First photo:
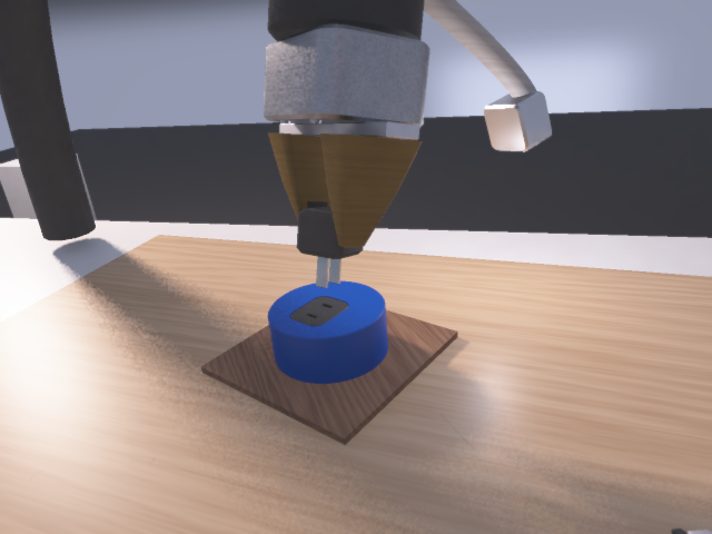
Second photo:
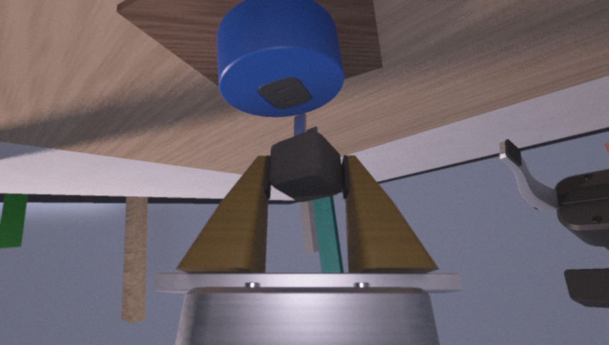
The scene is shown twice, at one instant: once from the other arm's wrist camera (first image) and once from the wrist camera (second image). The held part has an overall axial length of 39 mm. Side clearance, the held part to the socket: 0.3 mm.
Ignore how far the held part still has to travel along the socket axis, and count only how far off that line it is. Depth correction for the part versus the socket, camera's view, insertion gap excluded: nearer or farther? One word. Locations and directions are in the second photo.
farther

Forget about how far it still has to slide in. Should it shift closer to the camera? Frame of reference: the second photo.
No

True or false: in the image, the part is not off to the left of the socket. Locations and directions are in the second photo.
True

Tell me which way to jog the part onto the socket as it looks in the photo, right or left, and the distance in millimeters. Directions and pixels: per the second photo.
Left, 9.3 millimeters

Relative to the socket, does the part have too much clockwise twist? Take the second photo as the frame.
No.

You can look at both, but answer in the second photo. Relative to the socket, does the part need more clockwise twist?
Yes.

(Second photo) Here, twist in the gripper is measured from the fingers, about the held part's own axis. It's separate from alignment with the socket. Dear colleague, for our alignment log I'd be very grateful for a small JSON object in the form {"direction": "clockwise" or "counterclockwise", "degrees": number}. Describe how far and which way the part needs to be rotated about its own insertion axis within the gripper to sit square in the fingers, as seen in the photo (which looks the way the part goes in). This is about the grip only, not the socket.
{"direction": "clockwise", "degrees": 31}

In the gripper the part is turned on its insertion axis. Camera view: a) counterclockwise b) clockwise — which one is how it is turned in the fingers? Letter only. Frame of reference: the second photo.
a

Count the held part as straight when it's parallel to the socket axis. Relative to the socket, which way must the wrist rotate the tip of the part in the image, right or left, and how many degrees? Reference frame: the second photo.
Left, 6 degrees

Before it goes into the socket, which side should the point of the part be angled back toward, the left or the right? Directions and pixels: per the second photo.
It should be angled back toward the left.

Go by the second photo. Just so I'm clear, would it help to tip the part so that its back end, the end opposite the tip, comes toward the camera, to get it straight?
No

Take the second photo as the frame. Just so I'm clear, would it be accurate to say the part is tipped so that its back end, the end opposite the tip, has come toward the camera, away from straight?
Yes
